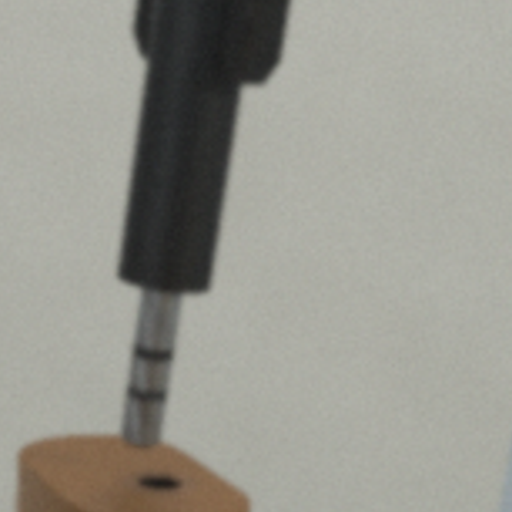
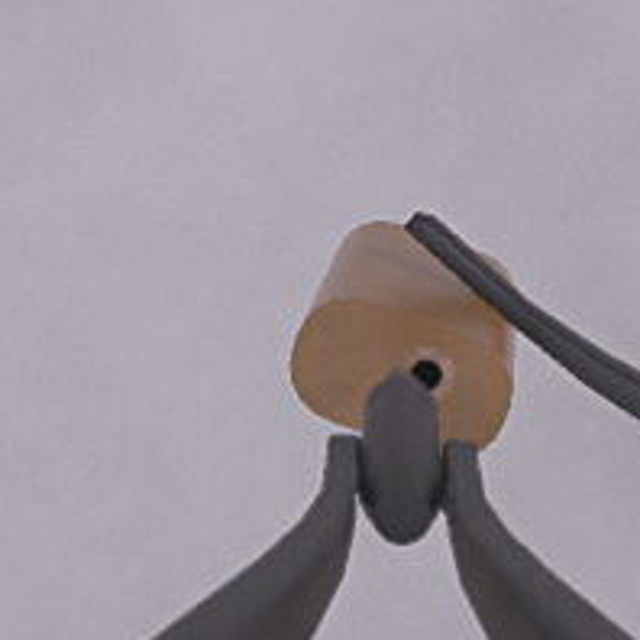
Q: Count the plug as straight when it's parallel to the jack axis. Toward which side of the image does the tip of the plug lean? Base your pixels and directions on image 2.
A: Left

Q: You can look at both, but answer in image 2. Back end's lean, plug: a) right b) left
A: a

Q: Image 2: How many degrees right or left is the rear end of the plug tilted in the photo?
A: 4° right.

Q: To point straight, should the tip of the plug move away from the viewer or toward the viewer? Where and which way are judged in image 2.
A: toward

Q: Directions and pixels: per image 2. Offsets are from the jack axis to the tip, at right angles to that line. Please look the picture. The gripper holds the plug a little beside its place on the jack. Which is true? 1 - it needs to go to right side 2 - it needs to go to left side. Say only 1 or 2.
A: 1
